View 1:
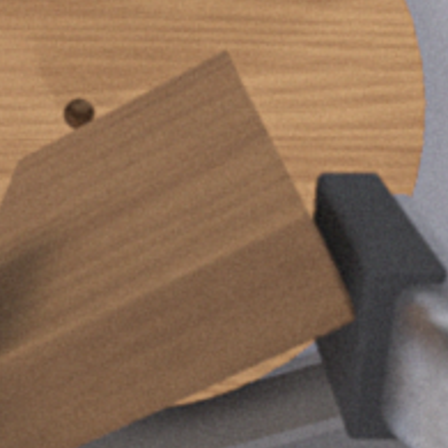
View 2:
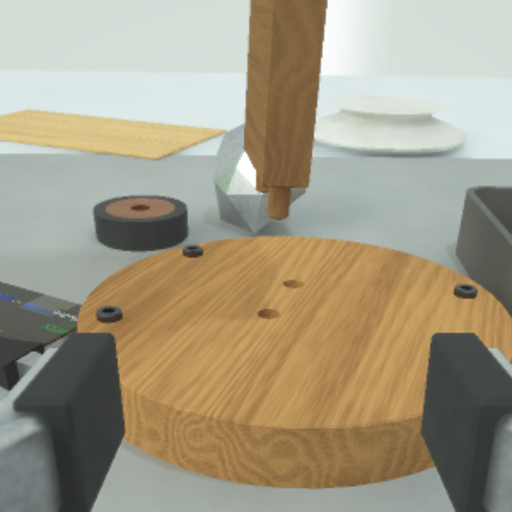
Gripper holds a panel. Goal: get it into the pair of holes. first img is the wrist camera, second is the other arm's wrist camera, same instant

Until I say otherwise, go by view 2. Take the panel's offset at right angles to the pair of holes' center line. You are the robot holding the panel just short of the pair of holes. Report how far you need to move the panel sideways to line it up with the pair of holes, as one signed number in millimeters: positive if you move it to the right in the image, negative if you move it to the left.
+3.3 mm

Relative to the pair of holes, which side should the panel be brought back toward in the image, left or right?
Right

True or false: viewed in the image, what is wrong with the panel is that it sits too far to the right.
False

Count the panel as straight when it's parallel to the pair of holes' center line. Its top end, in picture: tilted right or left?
right

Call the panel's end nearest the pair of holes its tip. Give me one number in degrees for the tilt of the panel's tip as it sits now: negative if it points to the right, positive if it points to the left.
+3°

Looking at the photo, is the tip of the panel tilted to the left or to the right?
To the left.

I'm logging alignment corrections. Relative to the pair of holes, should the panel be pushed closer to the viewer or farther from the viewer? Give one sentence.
It should be pushed closer to the viewer.

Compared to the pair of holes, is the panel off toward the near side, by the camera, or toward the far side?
Toward the far side, 1.0 mm.

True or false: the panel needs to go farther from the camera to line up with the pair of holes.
False
